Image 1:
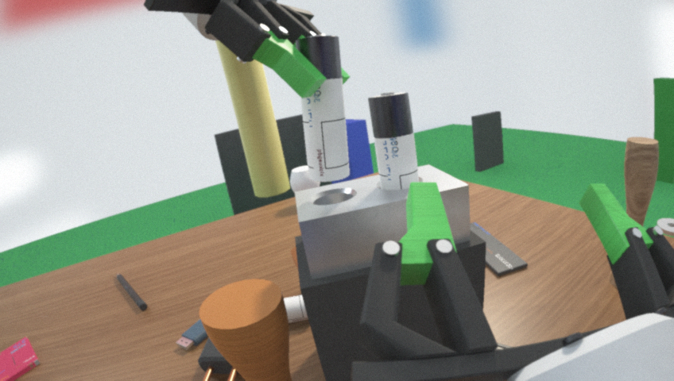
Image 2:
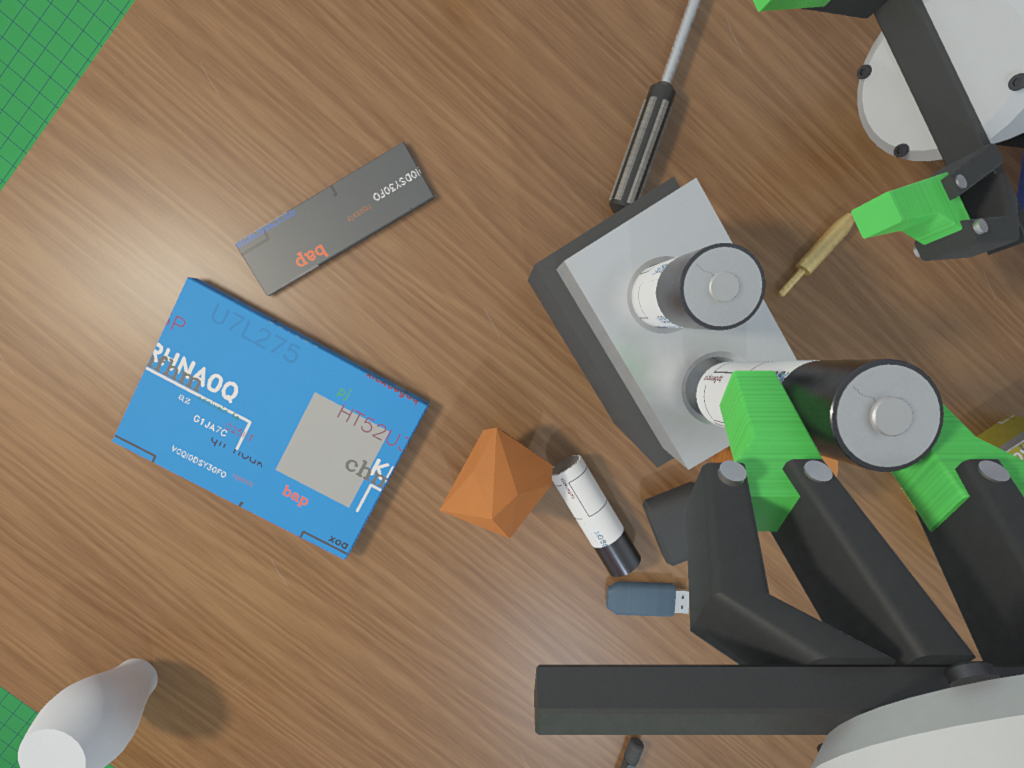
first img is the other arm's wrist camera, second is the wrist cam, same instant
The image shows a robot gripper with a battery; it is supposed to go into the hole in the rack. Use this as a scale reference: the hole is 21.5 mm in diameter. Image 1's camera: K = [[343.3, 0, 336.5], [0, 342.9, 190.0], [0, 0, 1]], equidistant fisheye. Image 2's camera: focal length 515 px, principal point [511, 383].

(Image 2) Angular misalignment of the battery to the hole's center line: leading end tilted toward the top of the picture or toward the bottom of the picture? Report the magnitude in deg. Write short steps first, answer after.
Leading end at [728, 394]
50 mm back along its center line: [823, 407]
If it were straight, that would be at [822, 427]
The difference has a component of 19.7 px toward the top of the picture
At about 4.53 px/mm, that's 19.7 / 4.53 = 4.3 mm
Its back end leans asin(4.3 / 50) = 5° that way, so its leading end points toward the bottom of the picture
So: 5 degrees down
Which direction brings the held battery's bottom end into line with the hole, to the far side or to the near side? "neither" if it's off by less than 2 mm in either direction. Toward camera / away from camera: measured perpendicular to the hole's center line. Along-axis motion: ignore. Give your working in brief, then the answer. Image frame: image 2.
Image 2: leading end at [728, 394], hole at [718, 388]
Image 1: leading end at [329, 175], hole at [332, 196]
Let g be the gap along the axis, d the offset away from image 2's camera, and s the offset downward in image 2
s ≈ 0.8 mm
In image 2 it looks 3.4 mm out along the axis: 0.39 g + 0.92 d = 3.4
In image 1 it looks 10.7 mm out along the axis: 0.95 g - 0.21 d + 0.22 s = 10.7
Solving: g = 10.9 mm, d = -0.9 mm
So: neither
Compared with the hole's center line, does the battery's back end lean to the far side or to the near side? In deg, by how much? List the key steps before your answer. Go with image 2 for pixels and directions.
Leading end at [728, 394]
50 mm back along its center line: [823, 407]
If it were straight, that would be at [822, 427]
The difference has a component of 7.0 px to the near side
At about 4.37 px/mm, that's 7.0 / 4.37 = 1.6 mm
Its back end leans asin(1.6 / 50) = 2° that way, so its leading end points to the far side
So: 2 degrees to the near side
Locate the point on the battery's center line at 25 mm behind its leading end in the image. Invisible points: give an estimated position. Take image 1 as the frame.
[324, 128]
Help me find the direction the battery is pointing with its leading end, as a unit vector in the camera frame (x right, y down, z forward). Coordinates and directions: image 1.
[0.08, 0.94, 0.32]
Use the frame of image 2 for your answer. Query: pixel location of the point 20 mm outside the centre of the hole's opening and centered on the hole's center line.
[745, 397]
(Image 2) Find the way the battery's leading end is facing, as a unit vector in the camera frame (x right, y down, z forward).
[0.00, -0.03, 1.00]
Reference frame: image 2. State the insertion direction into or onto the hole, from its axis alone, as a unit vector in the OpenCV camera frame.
[0.00, -0.13, 0.99]
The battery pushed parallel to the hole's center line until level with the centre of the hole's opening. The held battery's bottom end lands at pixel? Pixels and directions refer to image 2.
[715, 389]
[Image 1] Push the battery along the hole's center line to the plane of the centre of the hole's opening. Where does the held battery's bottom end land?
[332, 195]
